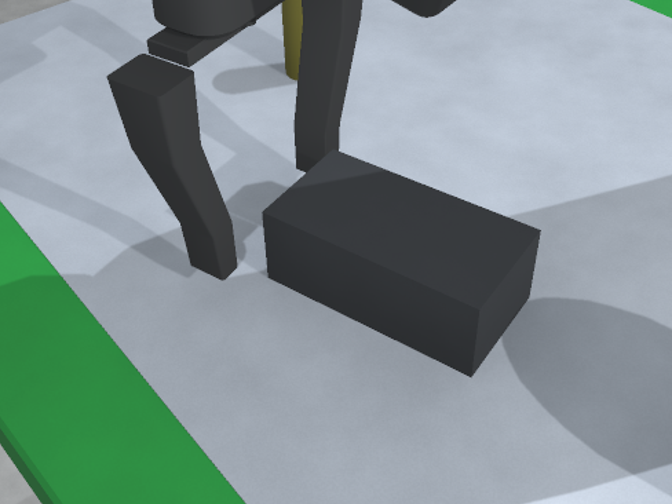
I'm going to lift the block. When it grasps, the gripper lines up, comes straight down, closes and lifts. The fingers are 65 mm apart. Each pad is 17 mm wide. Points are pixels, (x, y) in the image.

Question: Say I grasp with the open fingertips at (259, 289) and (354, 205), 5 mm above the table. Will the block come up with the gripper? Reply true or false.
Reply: true
